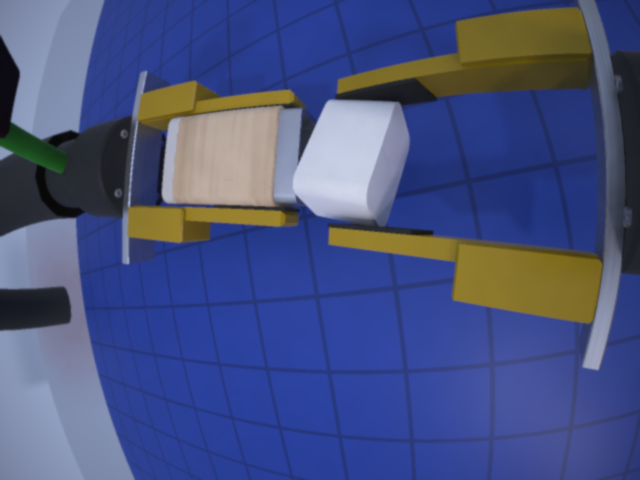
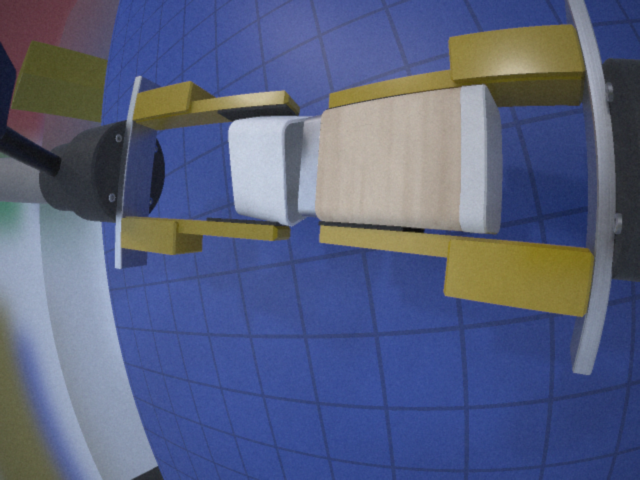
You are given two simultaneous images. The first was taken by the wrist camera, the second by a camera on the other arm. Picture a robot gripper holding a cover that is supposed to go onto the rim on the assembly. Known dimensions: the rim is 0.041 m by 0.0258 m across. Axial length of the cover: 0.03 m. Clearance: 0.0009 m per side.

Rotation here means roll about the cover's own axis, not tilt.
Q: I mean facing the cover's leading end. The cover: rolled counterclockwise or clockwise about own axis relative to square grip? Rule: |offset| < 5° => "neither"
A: Counterclockwise
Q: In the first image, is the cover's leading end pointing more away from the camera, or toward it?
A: Away
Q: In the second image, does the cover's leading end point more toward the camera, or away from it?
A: Toward
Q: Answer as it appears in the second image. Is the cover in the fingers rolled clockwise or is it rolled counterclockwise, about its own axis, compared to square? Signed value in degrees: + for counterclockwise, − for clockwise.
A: 22
